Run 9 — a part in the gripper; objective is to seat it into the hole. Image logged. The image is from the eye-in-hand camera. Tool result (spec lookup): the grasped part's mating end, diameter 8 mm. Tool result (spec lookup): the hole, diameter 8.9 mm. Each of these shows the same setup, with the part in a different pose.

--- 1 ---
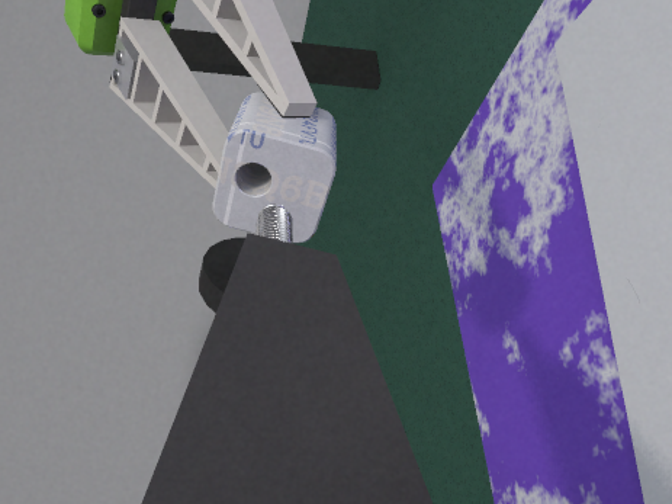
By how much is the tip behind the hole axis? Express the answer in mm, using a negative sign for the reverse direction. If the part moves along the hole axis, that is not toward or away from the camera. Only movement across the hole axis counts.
0
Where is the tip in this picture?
x=274, y=219
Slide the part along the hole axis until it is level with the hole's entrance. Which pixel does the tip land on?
x=280, y=188

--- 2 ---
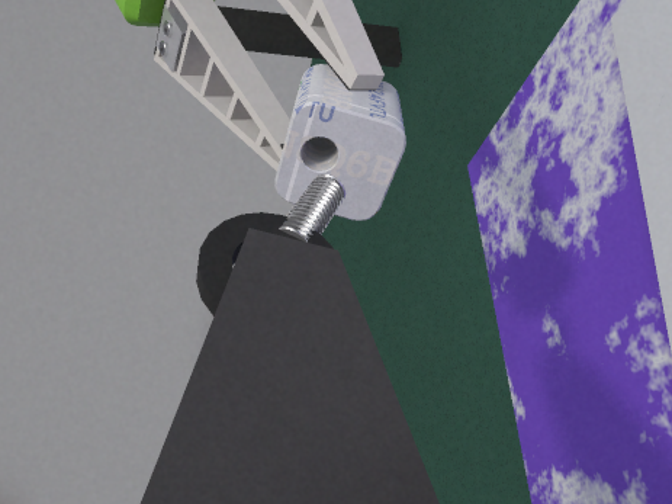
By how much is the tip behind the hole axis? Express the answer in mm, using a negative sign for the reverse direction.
-1
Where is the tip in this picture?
x=329, y=189
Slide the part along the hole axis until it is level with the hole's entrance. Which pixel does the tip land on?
x=332, y=153

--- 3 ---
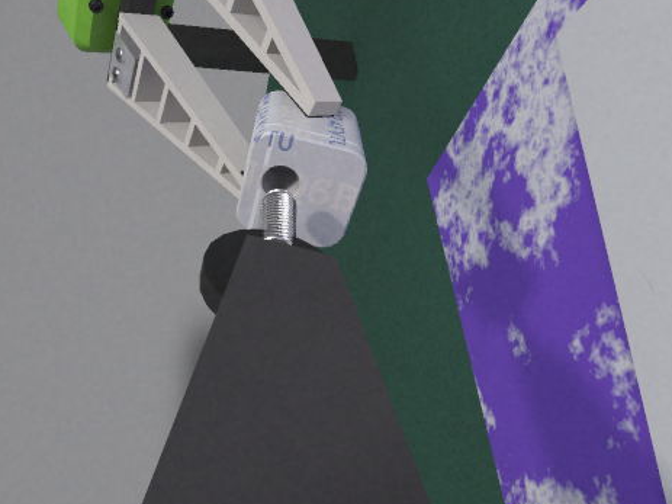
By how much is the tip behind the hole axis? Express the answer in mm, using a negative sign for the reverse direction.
0
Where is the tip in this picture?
x=278, y=204
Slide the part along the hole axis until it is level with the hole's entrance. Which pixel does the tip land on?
x=280, y=183

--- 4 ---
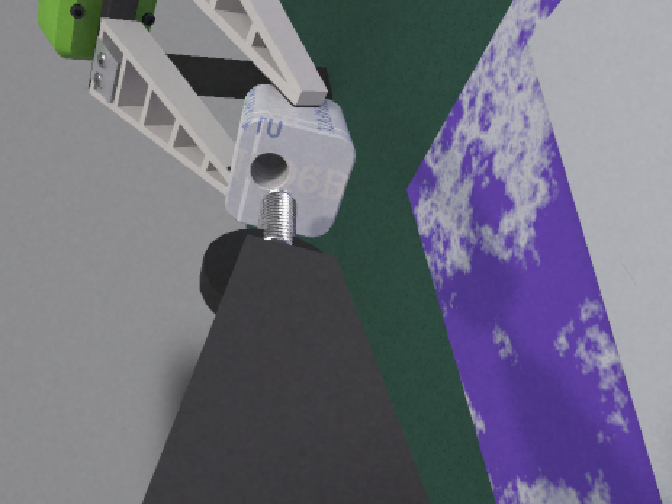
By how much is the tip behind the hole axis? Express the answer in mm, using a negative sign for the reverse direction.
3
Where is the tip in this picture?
x=278, y=204
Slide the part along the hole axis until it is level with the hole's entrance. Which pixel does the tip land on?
x=278, y=182

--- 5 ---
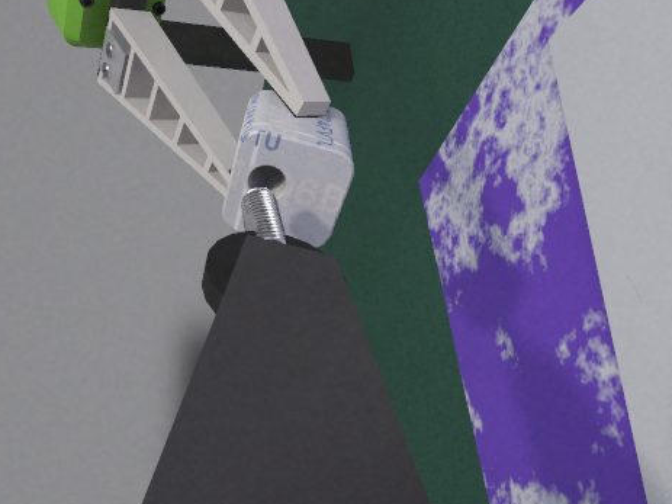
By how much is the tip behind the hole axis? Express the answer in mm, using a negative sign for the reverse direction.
0
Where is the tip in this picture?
x=258, y=202
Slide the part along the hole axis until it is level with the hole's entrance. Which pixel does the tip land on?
x=261, y=181

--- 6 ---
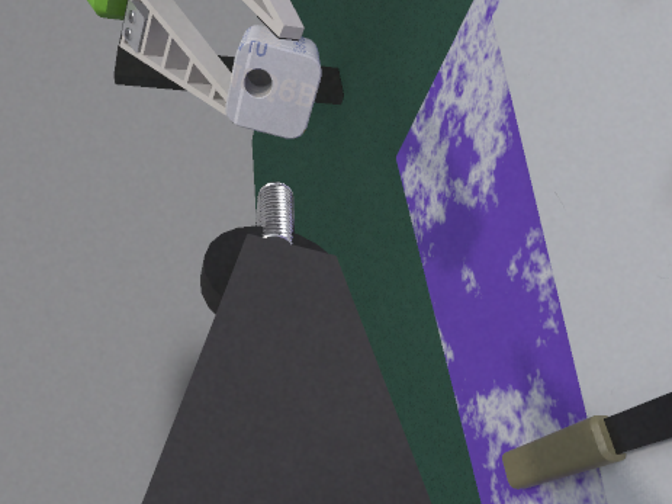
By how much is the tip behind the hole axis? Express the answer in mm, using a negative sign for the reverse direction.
5
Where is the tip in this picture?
x=275, y=196
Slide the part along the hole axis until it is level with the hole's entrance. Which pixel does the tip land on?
x=282, y=104

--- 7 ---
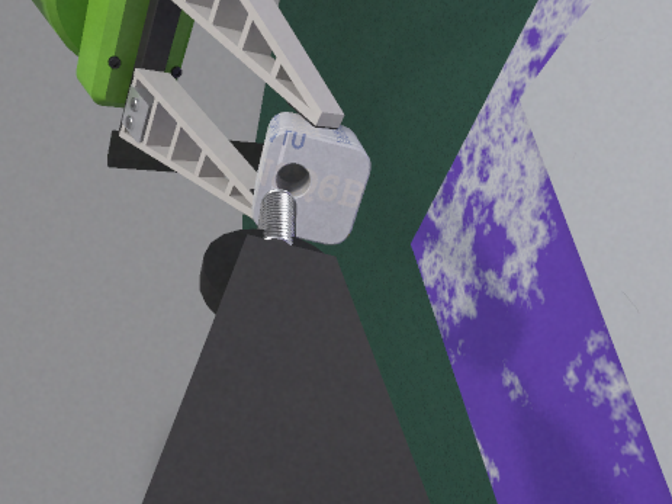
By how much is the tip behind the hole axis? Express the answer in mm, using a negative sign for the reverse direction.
-1
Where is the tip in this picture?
x=278, y=204
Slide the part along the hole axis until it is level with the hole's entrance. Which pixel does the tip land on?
x=279, y=176

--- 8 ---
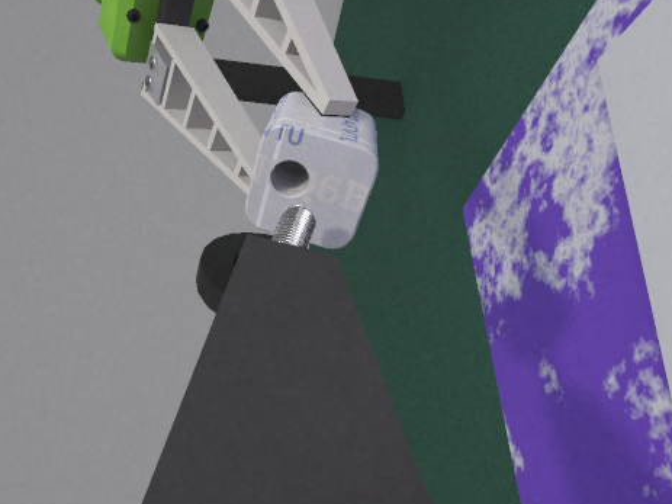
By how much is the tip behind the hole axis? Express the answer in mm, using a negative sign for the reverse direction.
5
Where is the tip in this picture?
x=299, y=220
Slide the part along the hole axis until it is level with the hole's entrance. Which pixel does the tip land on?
x=303, y=203
